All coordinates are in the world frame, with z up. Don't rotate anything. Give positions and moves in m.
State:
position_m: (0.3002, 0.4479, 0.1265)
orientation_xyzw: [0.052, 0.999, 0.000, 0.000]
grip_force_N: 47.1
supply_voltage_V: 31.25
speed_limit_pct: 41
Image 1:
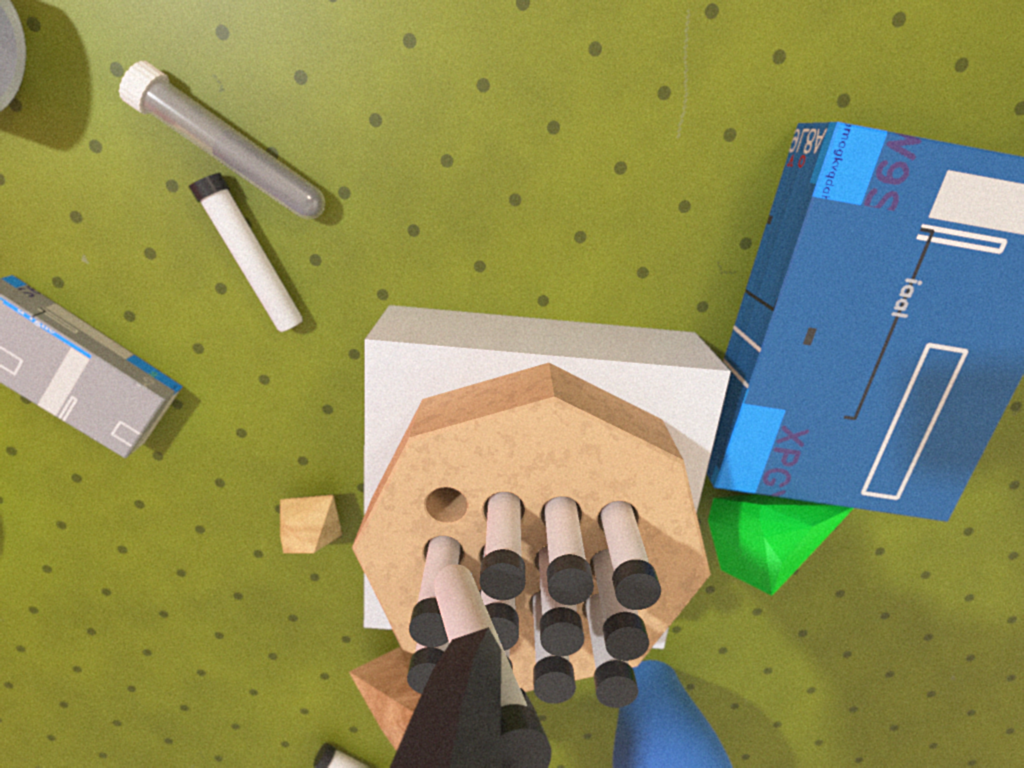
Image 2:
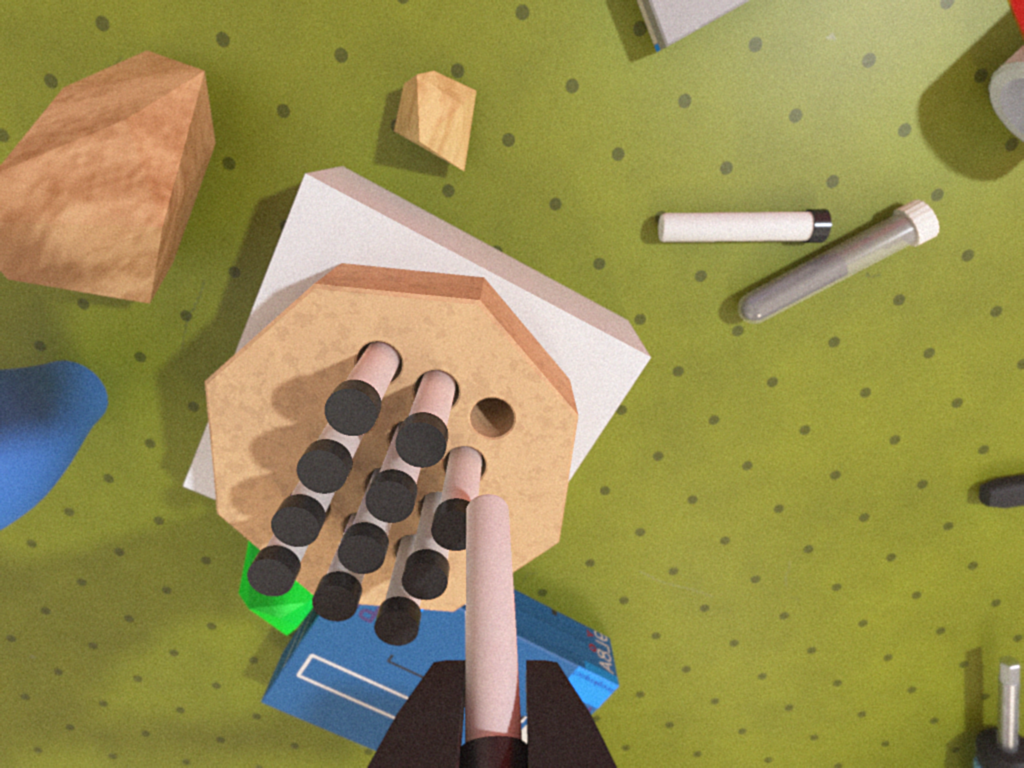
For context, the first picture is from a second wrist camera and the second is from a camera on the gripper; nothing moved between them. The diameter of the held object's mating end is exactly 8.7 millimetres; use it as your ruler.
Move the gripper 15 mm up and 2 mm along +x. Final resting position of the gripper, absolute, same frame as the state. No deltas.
(0.3022, 0.4479, 0.1415)
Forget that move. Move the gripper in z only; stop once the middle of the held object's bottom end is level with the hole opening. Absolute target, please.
(0.3002, 0.4479, 0.0944)
